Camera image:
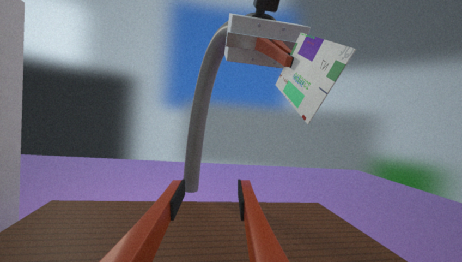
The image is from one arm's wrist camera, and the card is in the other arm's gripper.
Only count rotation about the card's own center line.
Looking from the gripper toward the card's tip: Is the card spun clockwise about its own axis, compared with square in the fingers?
No

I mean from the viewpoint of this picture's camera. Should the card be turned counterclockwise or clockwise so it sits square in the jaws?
Counterclockwise
